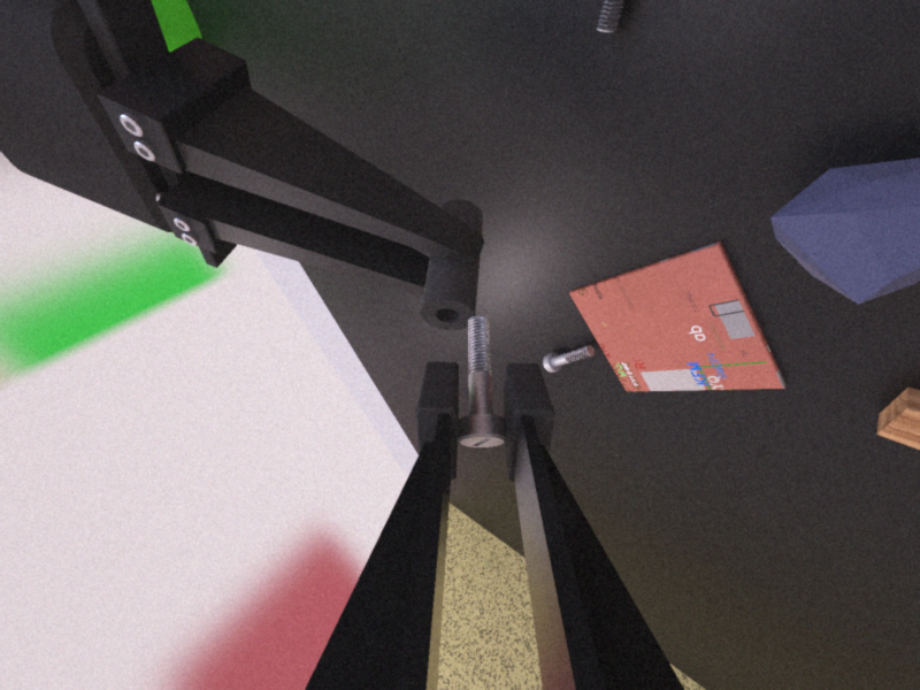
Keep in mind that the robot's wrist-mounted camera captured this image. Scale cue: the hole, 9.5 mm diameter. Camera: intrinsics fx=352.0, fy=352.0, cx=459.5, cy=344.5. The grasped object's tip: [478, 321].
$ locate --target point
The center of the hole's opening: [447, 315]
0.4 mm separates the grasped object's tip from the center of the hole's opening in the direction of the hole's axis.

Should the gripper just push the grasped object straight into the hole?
No. Swing the grasped object's back end 5° left, pivoting on its leading end. Shift the grasped object 11.5 mm left and 0.6 mm toward the camera. Then slide it straight in.
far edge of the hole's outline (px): [447, 322]
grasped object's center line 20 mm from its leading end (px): [479, 369]
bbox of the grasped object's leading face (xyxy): [468, 315, 488, 326]
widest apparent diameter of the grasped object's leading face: 21 px
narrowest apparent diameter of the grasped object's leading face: 11 px
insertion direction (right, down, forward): [0.09, -0.87, 0.48]
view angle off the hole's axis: 57°
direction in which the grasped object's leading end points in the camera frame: [0.00, -0.88, 0.48]
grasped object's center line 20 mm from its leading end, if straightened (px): [474, 369]
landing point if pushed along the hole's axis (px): [478, 320]
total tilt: 5°
